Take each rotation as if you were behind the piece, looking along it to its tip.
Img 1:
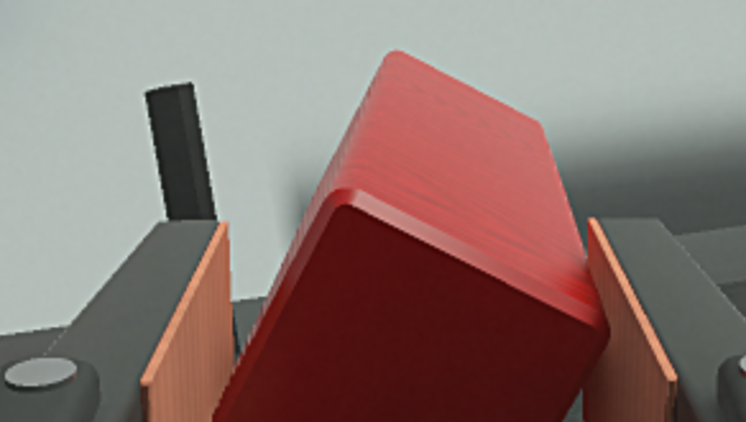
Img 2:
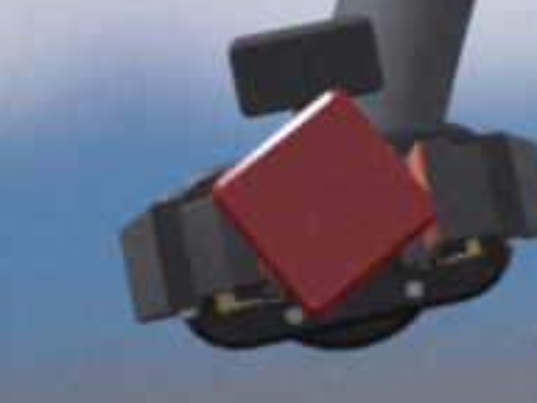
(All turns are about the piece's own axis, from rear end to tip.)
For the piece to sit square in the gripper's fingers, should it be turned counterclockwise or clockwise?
Counterclockwise
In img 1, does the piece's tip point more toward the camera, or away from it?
Away
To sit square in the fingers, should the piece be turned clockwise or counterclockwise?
Counterclockwise
